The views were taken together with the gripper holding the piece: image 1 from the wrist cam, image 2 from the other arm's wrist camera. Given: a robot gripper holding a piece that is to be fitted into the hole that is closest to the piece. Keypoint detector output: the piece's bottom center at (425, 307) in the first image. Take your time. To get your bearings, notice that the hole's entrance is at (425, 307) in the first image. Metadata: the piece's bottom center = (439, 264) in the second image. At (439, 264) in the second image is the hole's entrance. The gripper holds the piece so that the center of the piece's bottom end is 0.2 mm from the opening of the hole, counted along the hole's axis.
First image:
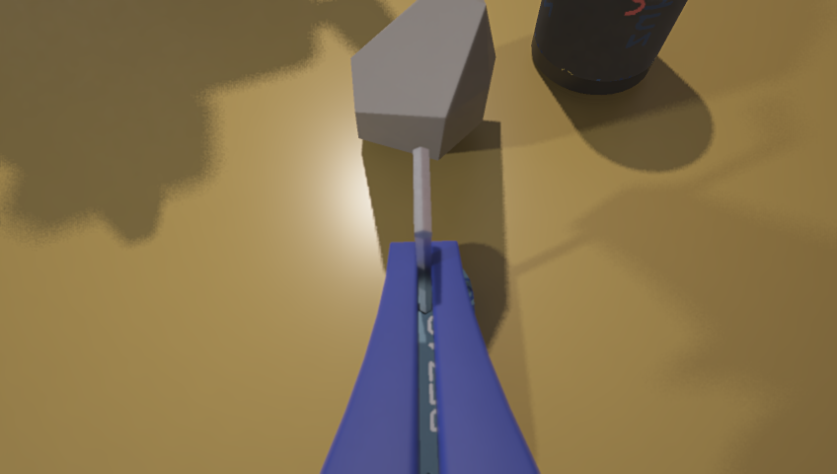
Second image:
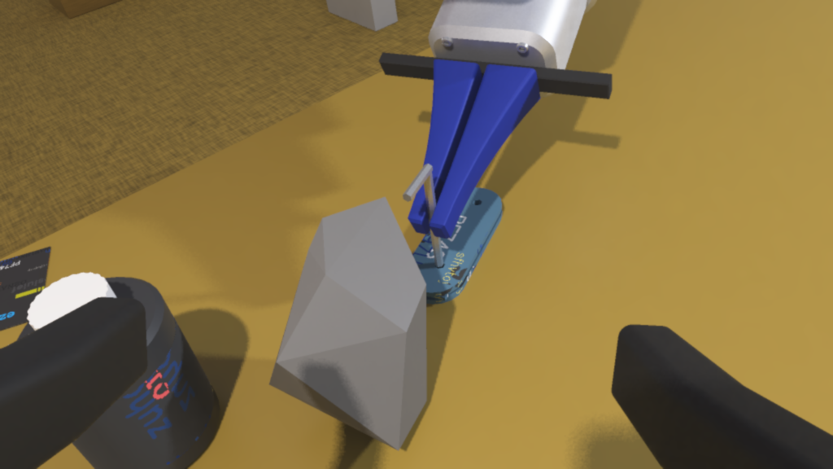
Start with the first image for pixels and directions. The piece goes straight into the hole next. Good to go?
Yes. It's lined up and straight, so guide it straight in.
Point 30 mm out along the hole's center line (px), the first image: (423, 266)
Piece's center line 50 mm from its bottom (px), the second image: (426, 170)
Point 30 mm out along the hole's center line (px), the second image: (432, 211)
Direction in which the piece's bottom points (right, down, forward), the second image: [0.13, 0.74, 0.66]
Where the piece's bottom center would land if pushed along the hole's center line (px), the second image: (439, 264)
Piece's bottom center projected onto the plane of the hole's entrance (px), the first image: (425, 307)
